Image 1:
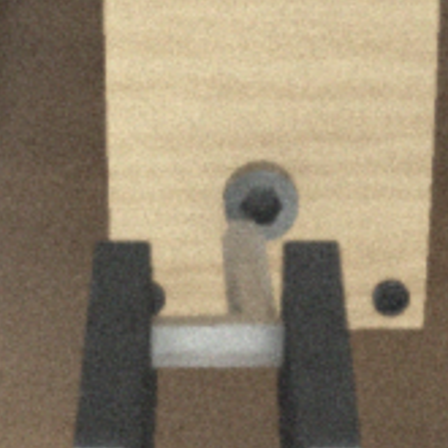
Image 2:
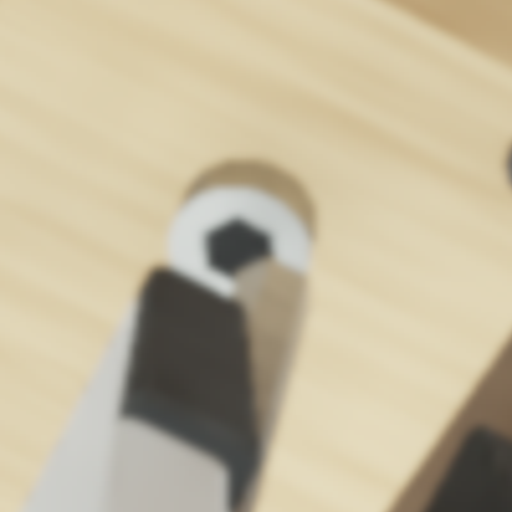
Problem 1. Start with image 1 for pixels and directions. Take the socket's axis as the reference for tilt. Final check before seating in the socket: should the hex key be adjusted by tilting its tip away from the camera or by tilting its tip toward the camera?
It should be adjusted by tilting its tip 2° away from the camera.
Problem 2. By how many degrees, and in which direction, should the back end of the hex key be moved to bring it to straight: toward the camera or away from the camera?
2°, toward the camera
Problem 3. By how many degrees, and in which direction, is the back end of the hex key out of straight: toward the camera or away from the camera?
2°, away from the camera
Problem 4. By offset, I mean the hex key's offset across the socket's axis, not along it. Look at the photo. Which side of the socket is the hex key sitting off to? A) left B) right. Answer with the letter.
A
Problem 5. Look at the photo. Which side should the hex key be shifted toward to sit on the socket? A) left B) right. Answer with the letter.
B
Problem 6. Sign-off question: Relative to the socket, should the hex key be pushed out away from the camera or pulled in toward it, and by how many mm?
In toward the camera, 2.2 mm
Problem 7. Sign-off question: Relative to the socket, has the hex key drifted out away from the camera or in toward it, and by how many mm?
Out away from the camera, 2.2 mm
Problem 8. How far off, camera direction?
2.2 mm too far from the camera.
